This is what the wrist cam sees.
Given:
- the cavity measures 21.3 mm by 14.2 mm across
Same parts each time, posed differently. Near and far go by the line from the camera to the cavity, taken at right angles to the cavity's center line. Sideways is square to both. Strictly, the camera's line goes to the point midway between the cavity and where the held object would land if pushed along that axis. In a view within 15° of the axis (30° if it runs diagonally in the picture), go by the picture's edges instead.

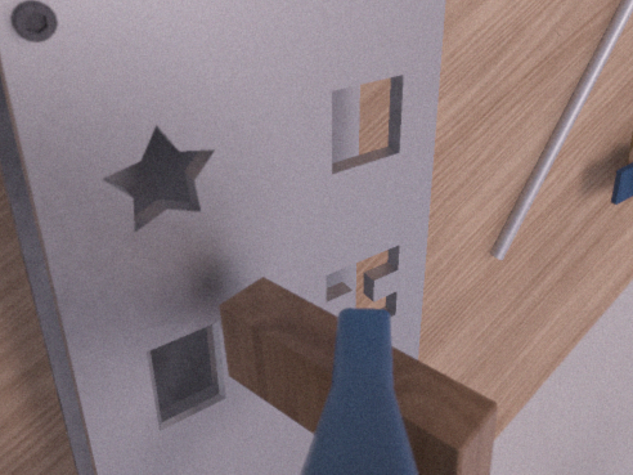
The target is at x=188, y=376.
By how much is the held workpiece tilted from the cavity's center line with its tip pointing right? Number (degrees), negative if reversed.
-13
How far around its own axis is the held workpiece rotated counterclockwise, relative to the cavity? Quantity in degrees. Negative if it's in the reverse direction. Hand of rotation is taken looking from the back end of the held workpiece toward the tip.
2
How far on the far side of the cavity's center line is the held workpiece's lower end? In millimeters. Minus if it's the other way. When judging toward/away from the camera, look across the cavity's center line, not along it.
-10
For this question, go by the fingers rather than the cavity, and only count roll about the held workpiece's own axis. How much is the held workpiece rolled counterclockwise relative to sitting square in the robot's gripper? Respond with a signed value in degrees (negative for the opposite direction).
1
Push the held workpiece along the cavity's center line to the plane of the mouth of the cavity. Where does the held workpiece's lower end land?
x=226, y=304
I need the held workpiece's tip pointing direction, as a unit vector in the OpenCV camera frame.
[-0.79, -0.28, 0.54]

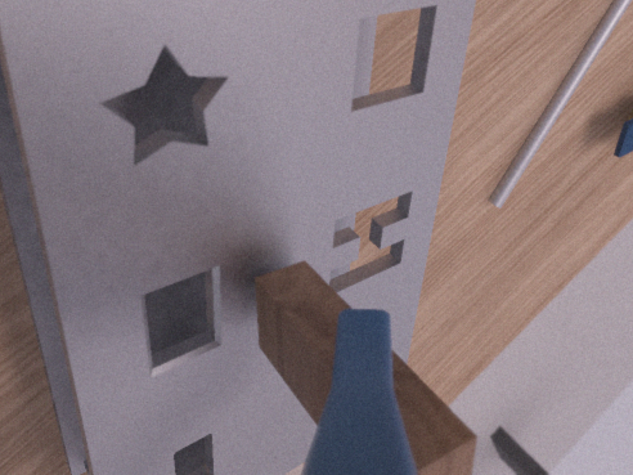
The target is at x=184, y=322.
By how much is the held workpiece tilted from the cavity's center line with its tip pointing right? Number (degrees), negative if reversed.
1
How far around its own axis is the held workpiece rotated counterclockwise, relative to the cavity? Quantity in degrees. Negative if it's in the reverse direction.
0
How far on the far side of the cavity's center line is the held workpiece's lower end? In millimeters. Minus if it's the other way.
11
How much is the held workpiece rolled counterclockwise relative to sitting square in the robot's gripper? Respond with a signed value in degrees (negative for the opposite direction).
0
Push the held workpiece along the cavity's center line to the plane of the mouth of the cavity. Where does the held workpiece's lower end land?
x=271, y=292
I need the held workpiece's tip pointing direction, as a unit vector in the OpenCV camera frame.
[-0.57, -0.39, 0.72]

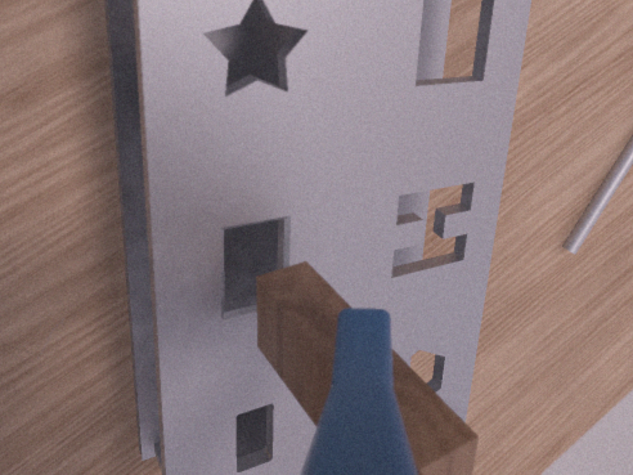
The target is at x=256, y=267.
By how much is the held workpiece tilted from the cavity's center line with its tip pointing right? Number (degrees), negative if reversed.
-3
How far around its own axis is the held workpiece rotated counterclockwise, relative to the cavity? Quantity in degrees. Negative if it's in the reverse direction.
3
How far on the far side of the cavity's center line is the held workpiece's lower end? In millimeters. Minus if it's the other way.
6
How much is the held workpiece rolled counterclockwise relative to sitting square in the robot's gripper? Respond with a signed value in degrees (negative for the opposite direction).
-2
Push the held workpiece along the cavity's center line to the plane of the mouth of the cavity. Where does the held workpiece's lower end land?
x=268, y=285
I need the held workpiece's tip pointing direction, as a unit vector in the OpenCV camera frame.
[-0.57, -0.39, 0.72]

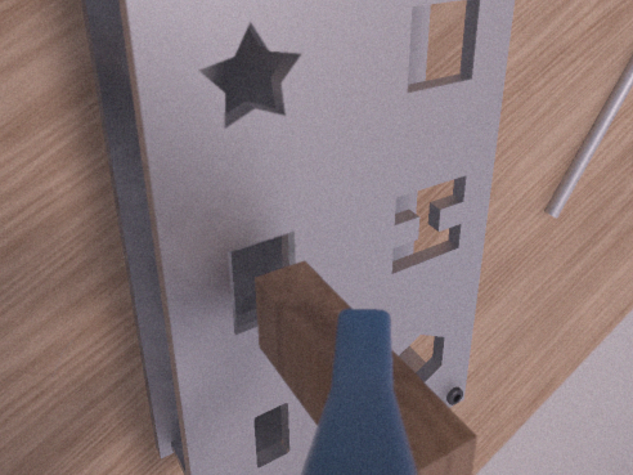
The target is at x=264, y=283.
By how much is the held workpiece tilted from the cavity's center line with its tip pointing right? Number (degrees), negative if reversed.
0
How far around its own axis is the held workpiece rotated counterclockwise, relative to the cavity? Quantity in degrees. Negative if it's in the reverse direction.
0
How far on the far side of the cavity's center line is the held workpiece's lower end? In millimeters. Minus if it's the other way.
0
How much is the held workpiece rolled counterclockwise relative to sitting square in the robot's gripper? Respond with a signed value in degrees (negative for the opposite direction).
0
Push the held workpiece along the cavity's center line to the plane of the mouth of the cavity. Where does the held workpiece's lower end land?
x=264, y=283
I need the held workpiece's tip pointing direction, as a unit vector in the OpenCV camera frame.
[-0.57, -0.39, 0.72]

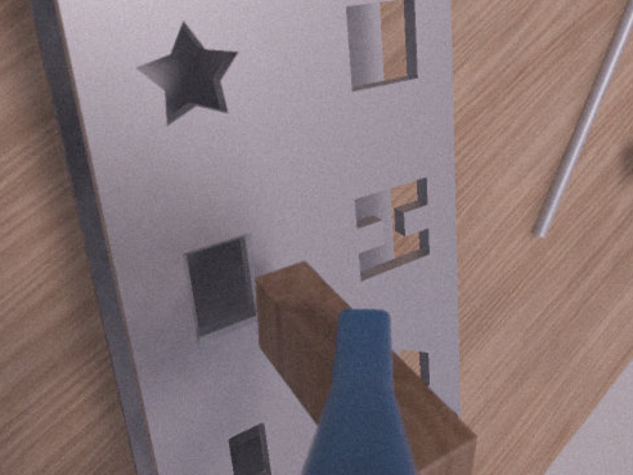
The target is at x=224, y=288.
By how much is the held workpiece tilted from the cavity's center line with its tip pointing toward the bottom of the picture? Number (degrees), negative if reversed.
-5
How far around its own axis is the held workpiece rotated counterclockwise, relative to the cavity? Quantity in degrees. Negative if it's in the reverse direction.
0
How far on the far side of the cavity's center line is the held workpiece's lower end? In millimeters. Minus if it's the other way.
5
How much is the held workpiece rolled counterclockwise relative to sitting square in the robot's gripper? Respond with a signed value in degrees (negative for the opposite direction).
0
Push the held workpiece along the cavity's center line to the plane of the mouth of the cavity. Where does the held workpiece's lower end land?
x=255, y=280
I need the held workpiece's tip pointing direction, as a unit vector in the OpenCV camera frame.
[-0.57, -0.39, 0.72]

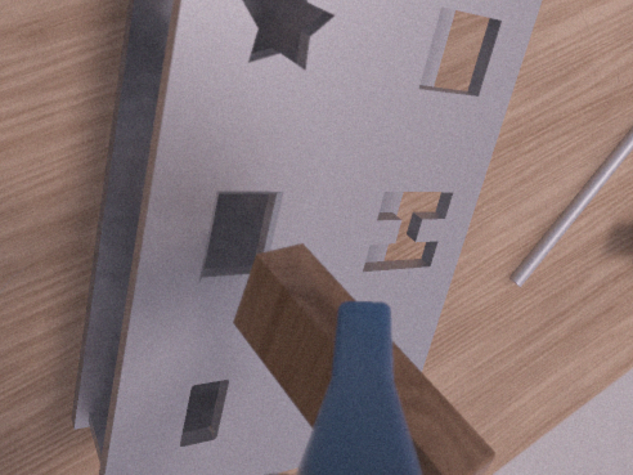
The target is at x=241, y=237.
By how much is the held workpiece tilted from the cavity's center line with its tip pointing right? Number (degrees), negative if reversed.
-2
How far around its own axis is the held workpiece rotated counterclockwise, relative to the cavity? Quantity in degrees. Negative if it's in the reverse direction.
1
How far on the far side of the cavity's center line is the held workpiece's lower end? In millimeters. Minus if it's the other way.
2
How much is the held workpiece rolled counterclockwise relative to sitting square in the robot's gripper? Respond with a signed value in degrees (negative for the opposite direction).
-13
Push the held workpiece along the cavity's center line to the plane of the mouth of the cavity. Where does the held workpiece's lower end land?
x=239, y=246
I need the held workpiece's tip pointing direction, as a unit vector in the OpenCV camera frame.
[-0.64, -0.55, 0.53]

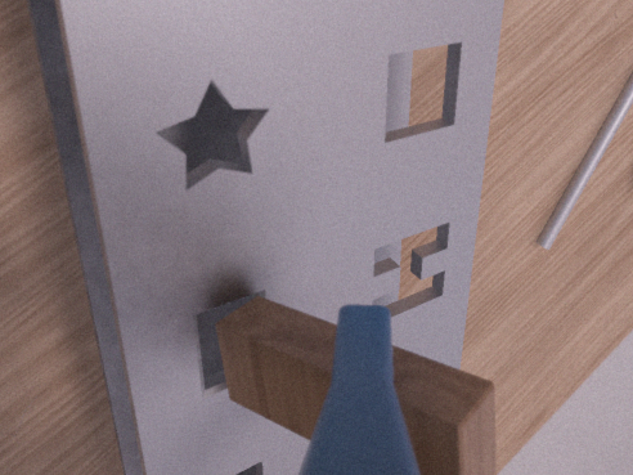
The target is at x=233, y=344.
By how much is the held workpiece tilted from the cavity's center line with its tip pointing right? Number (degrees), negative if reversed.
-22
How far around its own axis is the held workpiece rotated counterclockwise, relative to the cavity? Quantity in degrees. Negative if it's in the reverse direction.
0
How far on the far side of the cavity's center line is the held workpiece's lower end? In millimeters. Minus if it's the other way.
-1
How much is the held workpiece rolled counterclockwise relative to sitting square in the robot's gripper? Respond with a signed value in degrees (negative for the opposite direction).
-2
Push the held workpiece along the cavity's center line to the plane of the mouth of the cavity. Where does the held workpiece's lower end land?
x=235, y=337
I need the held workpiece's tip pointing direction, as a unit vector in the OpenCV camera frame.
[-0.81, -0.14, 0.57]

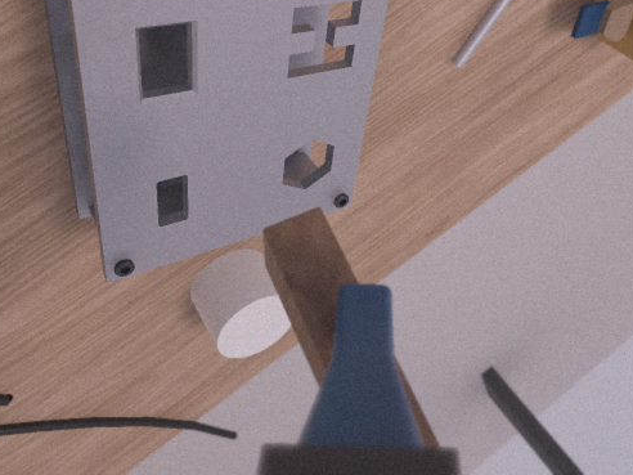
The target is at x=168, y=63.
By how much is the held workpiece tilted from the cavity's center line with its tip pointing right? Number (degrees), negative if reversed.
10
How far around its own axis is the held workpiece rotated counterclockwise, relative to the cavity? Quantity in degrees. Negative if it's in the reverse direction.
13
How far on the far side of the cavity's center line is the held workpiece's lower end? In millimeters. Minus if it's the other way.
0
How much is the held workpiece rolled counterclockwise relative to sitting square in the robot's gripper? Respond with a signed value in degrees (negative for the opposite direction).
13
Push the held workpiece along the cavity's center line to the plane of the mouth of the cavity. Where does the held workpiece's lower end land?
x=165, y=63
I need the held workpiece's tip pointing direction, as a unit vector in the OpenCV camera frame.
[-0.45, -0.81, 0.38]
